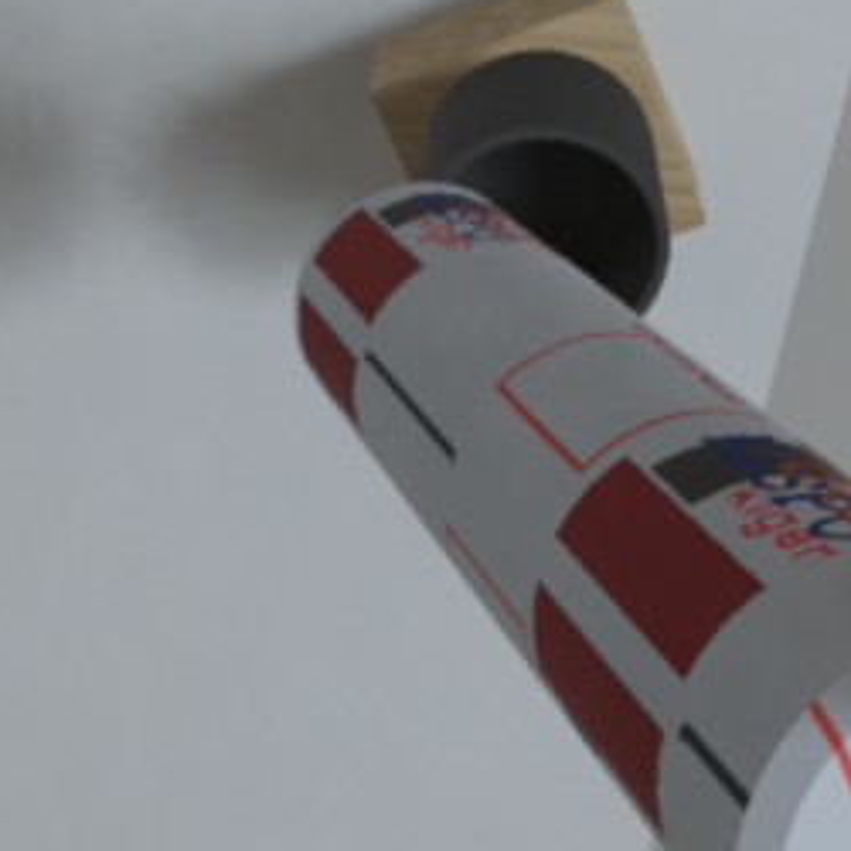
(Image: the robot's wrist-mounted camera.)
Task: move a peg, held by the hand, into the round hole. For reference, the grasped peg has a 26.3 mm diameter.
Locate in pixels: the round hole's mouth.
[542, 247]

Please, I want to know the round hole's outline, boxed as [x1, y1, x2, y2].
[426, 138, 658, 351]

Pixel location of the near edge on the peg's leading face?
[409, 195]

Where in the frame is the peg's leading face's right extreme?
[512, 292]

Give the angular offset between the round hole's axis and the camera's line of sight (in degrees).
23.4

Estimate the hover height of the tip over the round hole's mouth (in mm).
23

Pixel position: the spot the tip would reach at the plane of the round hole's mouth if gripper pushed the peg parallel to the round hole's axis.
[421, 213]

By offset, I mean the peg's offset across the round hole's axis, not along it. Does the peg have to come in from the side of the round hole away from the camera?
No

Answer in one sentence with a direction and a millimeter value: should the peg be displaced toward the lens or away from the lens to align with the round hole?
It should be displaced 4 mm away from the lens.

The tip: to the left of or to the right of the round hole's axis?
left

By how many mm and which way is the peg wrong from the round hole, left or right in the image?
14 mm left

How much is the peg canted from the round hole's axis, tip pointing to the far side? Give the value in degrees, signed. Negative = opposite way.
8.5

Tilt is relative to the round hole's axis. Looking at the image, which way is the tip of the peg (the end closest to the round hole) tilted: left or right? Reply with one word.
left

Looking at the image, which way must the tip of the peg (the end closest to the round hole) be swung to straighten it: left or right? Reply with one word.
right
